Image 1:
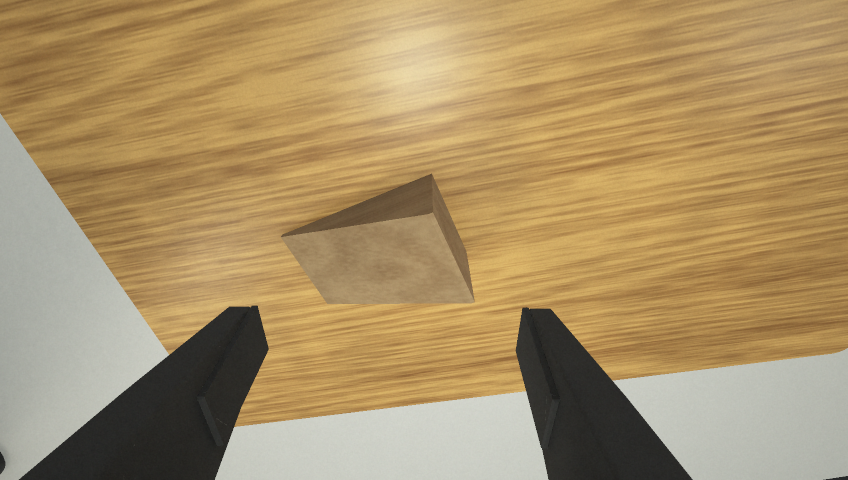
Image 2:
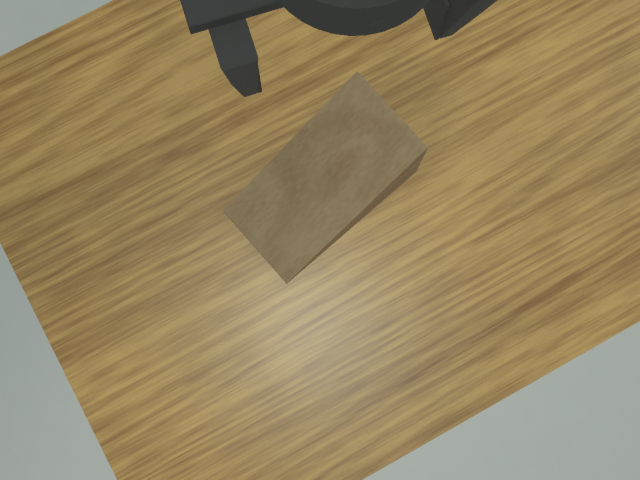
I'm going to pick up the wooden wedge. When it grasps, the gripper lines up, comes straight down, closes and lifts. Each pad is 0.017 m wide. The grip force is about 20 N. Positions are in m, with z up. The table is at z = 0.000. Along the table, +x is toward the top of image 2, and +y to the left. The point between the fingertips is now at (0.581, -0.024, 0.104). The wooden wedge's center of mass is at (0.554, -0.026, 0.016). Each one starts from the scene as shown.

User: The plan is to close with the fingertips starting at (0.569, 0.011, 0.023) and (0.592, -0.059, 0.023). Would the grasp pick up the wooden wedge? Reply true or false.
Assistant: false

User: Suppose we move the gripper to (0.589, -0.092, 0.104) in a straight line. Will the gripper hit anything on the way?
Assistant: No.

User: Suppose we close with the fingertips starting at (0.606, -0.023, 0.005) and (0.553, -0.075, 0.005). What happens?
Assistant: It's held firmly, and lifts cleanly.

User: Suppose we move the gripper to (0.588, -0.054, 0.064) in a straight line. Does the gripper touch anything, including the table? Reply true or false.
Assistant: false

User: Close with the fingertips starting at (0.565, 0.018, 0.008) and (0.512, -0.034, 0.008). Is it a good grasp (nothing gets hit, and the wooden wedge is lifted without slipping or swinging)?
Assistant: Yes
